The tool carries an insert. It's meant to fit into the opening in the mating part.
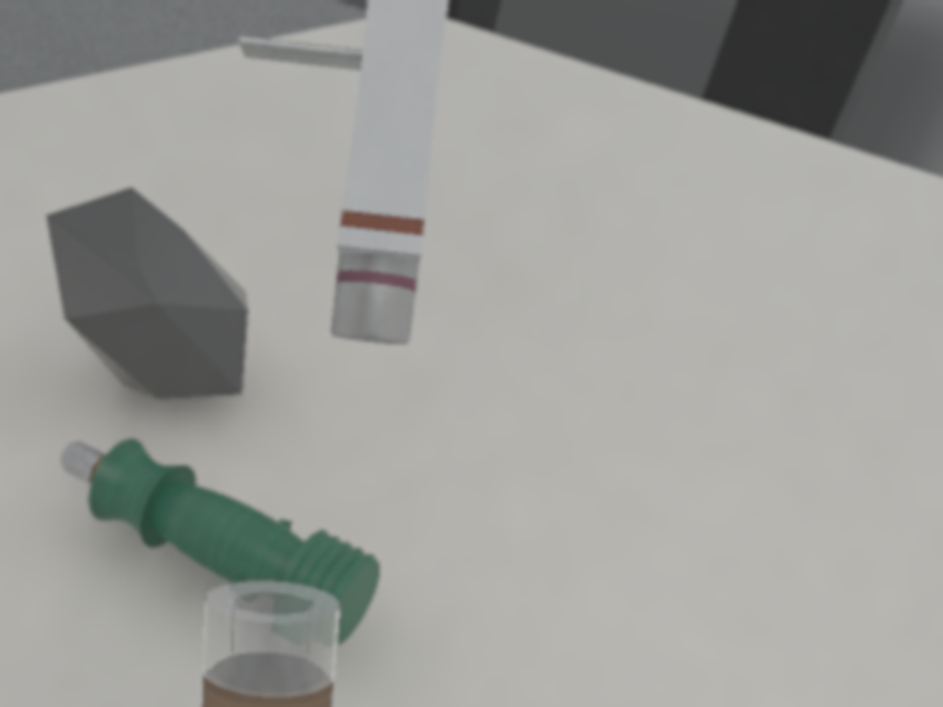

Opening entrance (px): (272, 601)
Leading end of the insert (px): (369, 340)
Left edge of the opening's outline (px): (233, 598)
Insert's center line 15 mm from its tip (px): (392, 141)
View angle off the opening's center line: 72.2 degrees
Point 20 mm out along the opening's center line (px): (283, 384)
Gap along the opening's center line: 24.8 mm
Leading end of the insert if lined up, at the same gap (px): (286, 327)
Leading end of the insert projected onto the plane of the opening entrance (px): (347, 628)

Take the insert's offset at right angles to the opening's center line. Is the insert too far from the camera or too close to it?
Too close to the camera, by 6.5 mm.

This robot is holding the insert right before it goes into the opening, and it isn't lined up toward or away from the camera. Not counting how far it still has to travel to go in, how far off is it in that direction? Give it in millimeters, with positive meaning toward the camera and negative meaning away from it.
+6.5 mm

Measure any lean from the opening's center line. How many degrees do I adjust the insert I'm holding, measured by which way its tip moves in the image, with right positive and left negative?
2.5°

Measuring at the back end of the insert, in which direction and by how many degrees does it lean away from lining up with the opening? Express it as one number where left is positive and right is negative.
-2.5°

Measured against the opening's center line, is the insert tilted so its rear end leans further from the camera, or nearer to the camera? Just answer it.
Further

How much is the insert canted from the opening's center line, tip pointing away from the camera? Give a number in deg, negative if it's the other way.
-8.1

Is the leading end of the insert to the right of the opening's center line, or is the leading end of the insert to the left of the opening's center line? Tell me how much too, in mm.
7.0 mm right

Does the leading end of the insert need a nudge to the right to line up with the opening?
No
